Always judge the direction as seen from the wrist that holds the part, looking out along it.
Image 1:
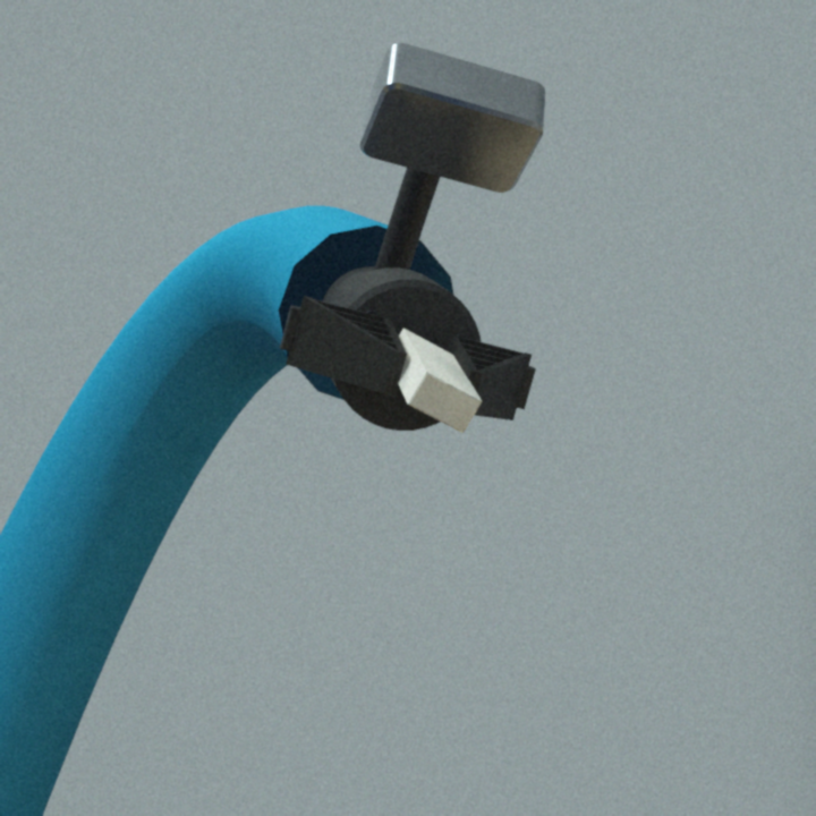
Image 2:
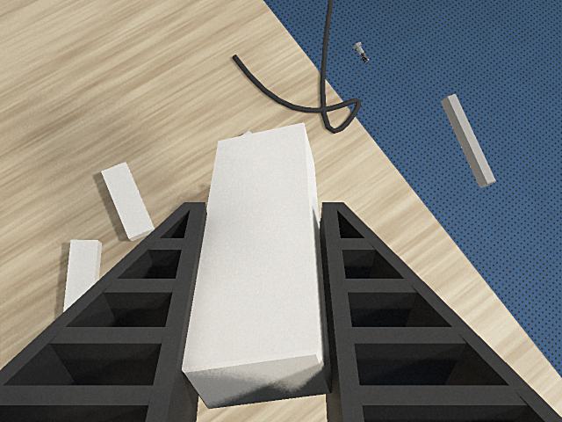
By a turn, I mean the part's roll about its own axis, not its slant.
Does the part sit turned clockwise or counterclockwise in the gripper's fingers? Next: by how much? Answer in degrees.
Counterclockwise, 14°
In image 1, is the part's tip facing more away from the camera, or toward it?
Toward
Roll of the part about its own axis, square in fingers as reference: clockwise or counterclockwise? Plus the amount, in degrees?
Counterclockwise, 14°
